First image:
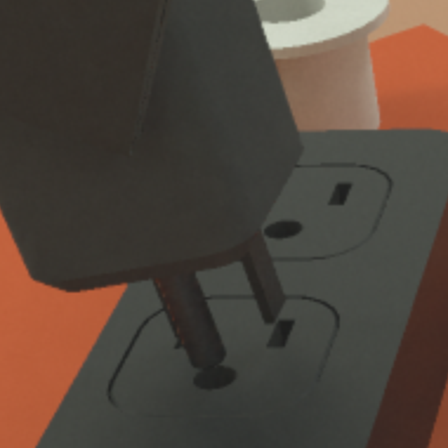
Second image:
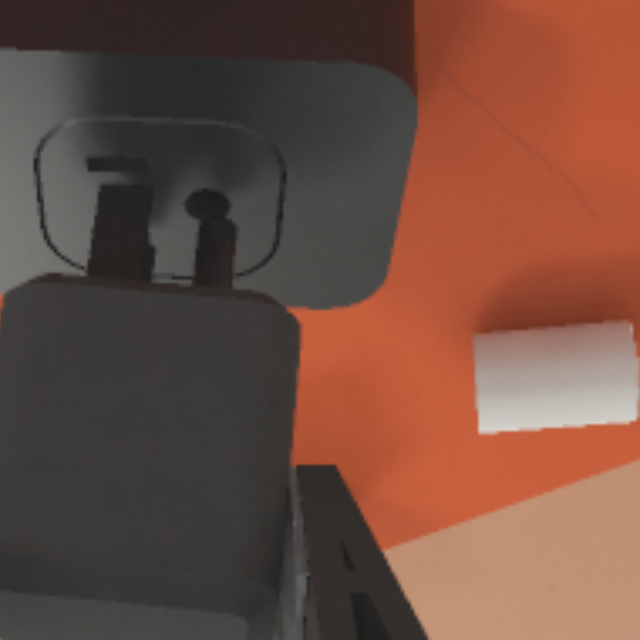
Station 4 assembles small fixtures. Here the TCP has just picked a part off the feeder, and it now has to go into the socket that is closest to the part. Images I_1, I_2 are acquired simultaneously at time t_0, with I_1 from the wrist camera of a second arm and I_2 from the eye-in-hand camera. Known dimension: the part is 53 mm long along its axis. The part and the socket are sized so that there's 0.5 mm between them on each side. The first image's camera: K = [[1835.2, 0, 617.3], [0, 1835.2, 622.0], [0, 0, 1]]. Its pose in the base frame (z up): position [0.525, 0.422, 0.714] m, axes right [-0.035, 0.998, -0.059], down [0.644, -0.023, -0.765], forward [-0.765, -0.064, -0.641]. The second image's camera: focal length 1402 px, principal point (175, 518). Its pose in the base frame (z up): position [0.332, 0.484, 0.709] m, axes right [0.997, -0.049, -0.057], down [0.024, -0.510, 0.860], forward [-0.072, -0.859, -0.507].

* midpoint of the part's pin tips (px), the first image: (222, 340)
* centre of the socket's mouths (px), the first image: (226, 353)
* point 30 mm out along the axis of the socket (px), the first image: (178, 144)
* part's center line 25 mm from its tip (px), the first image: (153, 163)
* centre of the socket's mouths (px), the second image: (160, 203)
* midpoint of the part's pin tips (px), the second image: (170, 220)
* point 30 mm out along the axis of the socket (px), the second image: (143, 401)
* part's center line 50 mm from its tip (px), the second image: (121, 608)
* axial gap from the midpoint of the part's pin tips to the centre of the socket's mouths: 3.1 mm
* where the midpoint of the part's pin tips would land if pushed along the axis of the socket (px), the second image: (172, 201)
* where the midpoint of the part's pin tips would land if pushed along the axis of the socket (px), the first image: (226, 359)
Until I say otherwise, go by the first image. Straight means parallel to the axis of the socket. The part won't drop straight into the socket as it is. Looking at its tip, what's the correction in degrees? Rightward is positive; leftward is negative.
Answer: -8°
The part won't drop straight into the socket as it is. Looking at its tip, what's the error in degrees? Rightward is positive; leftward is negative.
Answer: +8°
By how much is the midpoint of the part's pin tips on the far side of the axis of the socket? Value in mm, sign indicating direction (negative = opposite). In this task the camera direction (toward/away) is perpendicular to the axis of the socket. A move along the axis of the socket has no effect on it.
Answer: -1.6
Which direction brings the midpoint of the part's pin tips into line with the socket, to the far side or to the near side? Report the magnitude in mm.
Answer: far side, 1.6 mm
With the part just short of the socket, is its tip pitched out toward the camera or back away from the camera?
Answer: Out toward the camera
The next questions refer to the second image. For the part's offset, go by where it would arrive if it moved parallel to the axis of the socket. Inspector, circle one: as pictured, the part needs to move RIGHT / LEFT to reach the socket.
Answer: Left
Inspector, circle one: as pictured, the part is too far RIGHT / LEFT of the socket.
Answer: Right
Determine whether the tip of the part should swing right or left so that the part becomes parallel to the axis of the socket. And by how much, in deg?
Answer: left, 2°
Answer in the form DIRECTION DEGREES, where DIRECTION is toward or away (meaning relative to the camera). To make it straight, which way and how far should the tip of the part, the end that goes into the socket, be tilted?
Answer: away 10
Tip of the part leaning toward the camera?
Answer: Yes
